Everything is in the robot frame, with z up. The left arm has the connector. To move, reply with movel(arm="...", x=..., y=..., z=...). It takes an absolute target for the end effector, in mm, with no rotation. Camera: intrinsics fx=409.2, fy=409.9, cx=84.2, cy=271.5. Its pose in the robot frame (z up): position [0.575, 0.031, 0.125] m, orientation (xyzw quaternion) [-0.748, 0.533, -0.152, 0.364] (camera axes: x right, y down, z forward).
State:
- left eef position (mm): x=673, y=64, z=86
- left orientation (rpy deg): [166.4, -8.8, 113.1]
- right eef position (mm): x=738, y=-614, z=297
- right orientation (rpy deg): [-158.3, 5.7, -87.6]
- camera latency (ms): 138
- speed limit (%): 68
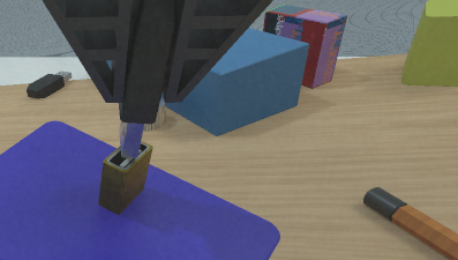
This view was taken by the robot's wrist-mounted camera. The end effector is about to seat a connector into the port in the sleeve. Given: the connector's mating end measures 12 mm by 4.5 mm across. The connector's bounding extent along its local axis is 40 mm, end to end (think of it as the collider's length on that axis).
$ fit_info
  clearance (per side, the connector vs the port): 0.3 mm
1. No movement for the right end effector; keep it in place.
movel(arm="right", x=738, y=-614, z=297)
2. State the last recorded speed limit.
68%
